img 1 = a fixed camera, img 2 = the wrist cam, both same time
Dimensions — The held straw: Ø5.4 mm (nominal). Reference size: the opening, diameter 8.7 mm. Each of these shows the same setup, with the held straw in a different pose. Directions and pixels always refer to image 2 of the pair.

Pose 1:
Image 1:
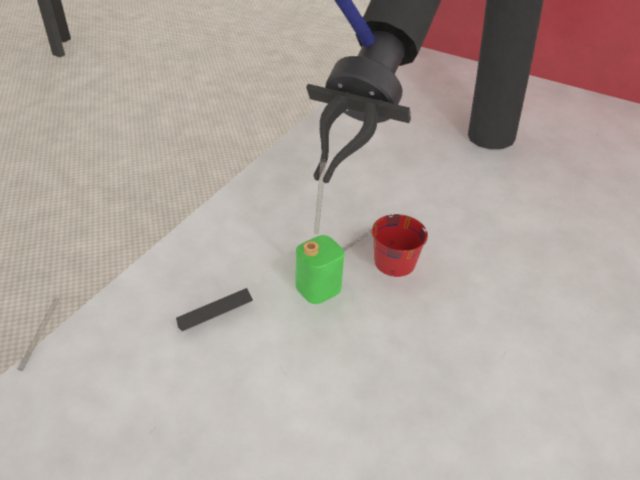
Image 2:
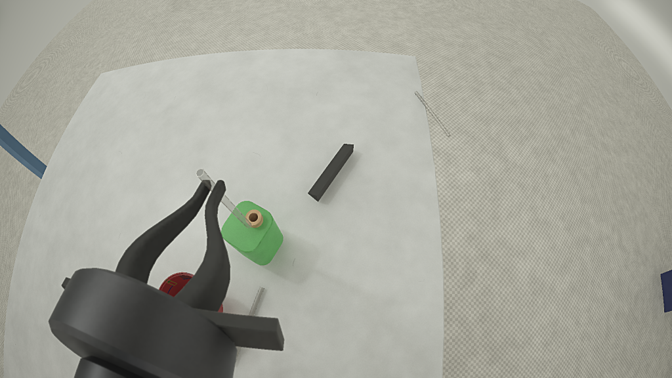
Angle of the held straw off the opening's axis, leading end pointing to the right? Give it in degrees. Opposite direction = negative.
+3
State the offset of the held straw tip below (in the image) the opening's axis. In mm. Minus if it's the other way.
+11.3
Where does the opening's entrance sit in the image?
(253, 217)
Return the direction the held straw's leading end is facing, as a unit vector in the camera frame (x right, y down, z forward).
[0.04, 0.43, 0.90]

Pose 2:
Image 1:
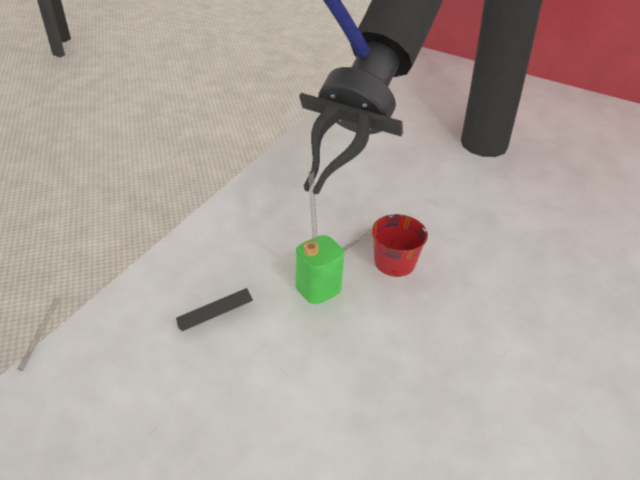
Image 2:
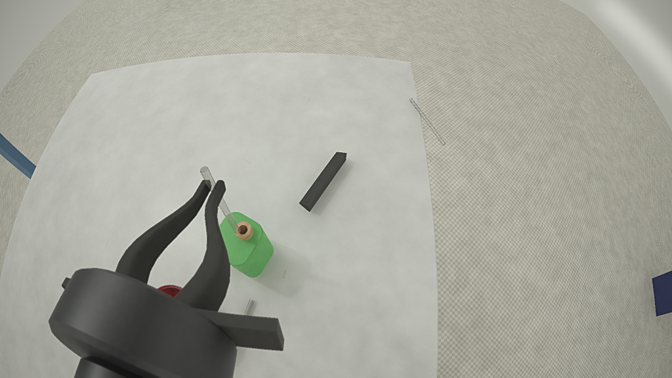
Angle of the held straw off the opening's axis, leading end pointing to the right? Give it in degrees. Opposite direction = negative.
-3
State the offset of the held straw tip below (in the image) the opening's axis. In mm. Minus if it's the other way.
+3.0
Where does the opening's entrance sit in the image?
(242, 229)
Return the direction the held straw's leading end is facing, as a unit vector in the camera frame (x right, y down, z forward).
[-0.09, 0.50, 0.86]
